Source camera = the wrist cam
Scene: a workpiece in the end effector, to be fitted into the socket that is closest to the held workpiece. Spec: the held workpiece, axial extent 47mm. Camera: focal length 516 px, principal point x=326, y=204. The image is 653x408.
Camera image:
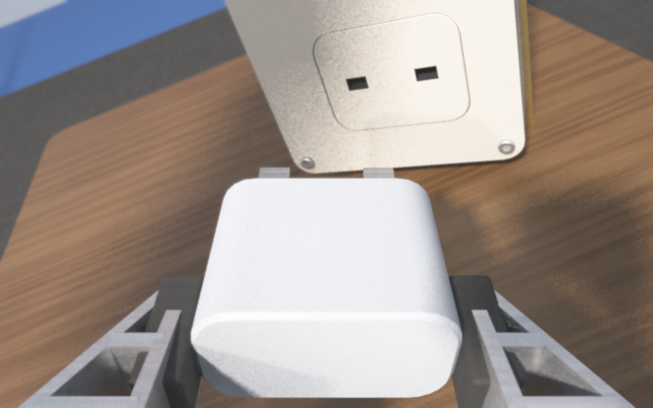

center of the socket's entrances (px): x=390, y=78
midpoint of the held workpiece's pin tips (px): x=326, y=173
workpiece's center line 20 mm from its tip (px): x=326, y=237
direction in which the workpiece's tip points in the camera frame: [0.00, -0.64, 0.77]
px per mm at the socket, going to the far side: 2.9
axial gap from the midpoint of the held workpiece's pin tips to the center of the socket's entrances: 59 mm
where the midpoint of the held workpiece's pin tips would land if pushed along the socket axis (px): x=379, y=45
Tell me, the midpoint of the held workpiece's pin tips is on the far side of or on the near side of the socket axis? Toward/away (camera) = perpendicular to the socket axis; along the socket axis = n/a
near side
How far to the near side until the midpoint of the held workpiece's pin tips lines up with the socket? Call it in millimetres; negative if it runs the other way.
-9
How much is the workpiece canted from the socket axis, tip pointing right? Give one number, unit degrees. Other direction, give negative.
-13.4
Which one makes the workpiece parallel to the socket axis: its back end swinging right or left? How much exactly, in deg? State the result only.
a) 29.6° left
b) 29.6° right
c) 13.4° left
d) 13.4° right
c
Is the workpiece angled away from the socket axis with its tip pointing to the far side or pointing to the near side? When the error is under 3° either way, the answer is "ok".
far side
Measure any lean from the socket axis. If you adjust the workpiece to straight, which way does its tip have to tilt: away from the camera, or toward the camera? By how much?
Toward the camera, 9.0 degrees
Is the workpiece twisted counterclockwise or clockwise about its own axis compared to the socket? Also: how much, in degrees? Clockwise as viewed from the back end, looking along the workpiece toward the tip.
17.4° clockwise
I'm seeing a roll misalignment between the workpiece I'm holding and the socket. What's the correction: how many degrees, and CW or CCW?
17.4° CCW
